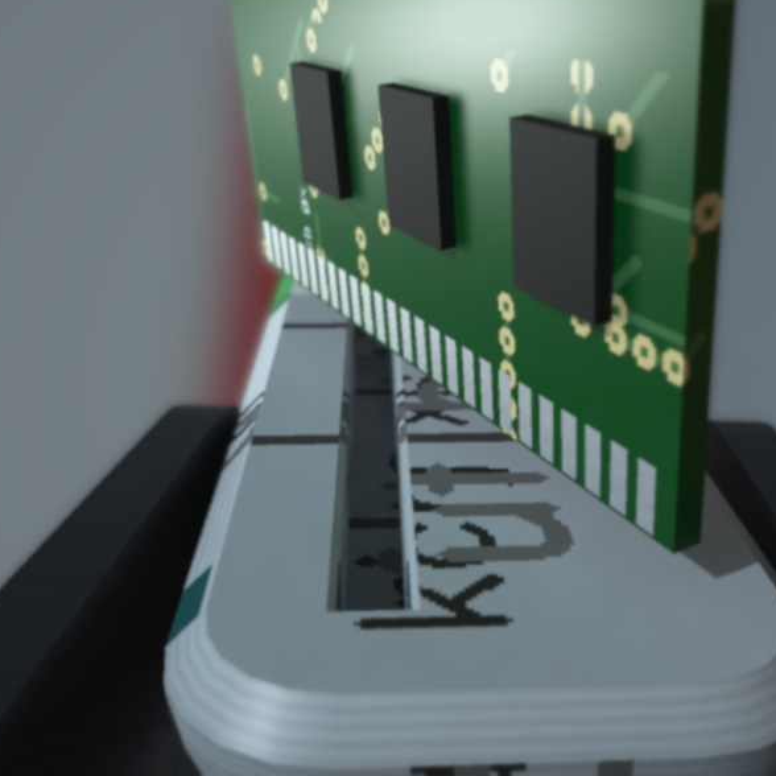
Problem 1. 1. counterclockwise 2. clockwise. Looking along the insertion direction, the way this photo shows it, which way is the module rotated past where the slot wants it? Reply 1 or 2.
1
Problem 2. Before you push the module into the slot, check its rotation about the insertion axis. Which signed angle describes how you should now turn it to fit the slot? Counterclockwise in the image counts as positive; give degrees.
-25°
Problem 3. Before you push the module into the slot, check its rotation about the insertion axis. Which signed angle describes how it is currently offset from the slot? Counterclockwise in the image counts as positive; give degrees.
+25°
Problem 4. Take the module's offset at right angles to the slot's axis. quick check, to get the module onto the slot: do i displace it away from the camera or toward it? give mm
away from the camera, 3.3 mm
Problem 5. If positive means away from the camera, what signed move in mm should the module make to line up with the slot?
+3.3 mm
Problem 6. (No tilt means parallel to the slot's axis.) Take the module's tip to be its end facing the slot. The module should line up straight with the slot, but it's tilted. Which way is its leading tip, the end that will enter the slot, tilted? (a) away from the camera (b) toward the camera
a
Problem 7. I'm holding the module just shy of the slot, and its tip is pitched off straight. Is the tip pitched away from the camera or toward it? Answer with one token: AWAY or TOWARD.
AWAY
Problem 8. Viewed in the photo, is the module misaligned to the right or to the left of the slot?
Right
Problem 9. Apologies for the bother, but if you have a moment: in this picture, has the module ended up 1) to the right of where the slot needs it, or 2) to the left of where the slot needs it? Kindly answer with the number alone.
1
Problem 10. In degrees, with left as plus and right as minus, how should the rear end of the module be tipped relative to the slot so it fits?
-4°
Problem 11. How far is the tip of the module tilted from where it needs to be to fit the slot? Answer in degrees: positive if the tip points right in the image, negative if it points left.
+4°
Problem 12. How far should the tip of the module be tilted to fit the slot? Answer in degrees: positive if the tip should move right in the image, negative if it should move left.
-4°
